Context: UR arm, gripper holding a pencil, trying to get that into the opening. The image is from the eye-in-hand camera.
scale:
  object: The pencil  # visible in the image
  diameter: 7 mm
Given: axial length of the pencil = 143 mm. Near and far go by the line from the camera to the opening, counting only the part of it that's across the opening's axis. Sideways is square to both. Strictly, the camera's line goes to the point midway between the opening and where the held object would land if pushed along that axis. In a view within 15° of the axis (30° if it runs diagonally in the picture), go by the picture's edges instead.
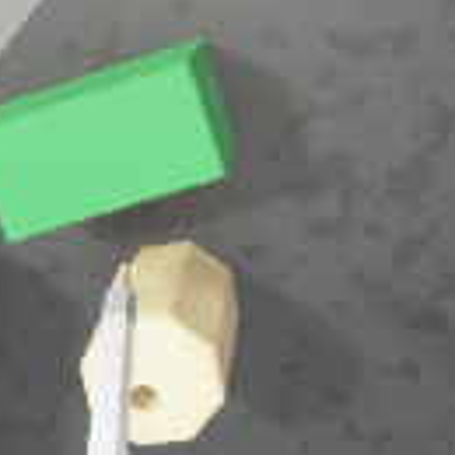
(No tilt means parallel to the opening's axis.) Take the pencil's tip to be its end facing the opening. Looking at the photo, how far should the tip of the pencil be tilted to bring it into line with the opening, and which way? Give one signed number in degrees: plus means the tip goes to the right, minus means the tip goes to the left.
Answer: 8.8°

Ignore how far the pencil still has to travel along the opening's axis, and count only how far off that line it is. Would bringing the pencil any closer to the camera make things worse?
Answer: Yes

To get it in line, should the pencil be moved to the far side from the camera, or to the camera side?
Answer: To the far side from the camera, 39.5 mm.

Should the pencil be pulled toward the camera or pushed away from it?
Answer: pushed

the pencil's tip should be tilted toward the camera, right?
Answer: no

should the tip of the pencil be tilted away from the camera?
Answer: yes

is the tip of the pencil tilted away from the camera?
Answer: no

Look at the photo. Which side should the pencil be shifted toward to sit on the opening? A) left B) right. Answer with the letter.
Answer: B

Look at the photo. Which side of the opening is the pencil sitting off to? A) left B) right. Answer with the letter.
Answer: A

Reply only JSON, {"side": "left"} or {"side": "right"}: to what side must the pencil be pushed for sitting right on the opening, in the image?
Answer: {"side": "right"}
